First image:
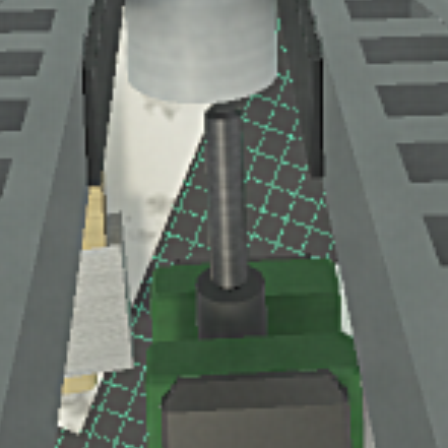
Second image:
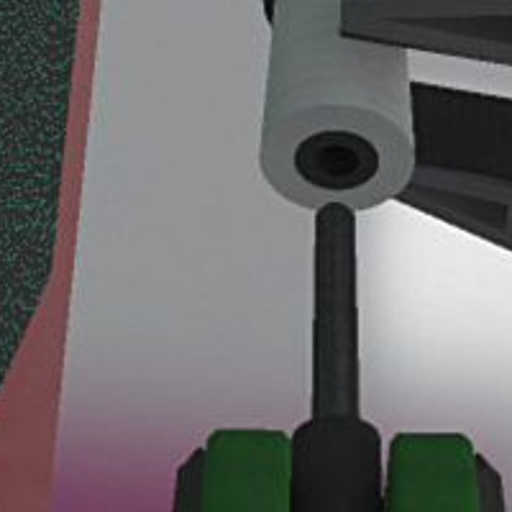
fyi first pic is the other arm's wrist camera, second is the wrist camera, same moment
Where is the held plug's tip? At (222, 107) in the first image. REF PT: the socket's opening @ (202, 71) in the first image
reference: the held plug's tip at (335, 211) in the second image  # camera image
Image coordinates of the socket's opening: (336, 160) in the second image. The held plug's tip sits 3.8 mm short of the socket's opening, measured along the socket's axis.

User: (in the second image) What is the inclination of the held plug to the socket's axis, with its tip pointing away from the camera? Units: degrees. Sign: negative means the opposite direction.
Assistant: -1

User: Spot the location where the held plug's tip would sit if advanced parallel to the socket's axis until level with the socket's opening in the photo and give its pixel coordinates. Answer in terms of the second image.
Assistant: (335, 174)

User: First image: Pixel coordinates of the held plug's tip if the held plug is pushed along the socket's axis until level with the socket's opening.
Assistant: (221, 70)

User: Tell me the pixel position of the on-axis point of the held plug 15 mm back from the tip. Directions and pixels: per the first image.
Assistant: (228, 252)

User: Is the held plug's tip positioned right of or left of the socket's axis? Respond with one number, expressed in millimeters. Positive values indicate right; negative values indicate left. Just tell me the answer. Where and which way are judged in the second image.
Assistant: -0.1

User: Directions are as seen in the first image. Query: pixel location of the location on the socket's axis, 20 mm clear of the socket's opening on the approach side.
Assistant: (208, 263)

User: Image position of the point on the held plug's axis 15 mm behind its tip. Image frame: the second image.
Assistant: (335, 395)

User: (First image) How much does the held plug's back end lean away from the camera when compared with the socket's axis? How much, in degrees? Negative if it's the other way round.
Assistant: -1

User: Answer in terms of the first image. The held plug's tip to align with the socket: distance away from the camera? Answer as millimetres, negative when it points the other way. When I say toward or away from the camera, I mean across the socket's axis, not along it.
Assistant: 0.0
